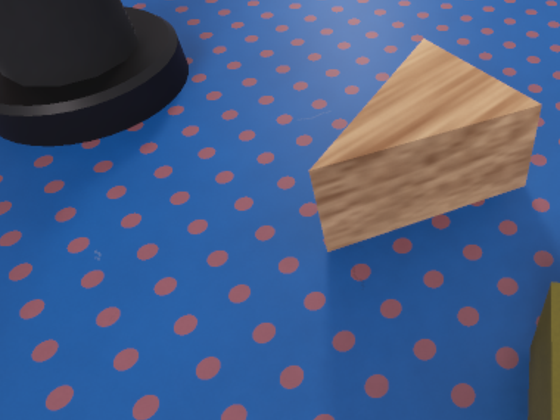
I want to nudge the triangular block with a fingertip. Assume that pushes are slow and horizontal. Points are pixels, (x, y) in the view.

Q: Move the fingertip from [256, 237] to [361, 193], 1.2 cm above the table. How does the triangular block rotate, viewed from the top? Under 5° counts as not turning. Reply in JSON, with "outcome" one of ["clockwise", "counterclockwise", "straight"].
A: {"outcome": "counterclockwise"}
